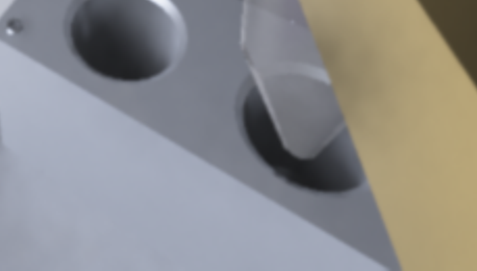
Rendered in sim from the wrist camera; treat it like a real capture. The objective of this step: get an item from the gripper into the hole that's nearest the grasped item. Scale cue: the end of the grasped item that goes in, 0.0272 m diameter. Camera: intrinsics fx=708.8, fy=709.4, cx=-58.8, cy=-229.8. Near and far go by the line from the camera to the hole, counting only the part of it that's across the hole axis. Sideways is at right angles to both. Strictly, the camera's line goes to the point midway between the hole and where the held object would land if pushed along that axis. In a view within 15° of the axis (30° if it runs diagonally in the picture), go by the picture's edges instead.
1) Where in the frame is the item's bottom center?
(300, 145)
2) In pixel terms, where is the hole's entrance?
(309, 124)
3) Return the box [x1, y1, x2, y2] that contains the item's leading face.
[283, 133, 317, 158]
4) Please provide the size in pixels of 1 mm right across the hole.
5.0
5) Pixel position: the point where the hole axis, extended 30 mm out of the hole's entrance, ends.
(332, 48)
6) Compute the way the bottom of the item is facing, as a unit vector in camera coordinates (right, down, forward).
[0.07, 0.95, 0.31]
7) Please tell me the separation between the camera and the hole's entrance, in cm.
21.0 cm
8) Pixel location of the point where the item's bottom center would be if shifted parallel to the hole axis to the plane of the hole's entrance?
(293, 168)
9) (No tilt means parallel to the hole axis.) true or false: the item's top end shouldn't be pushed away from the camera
true
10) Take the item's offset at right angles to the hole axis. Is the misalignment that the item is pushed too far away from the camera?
No
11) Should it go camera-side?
No.
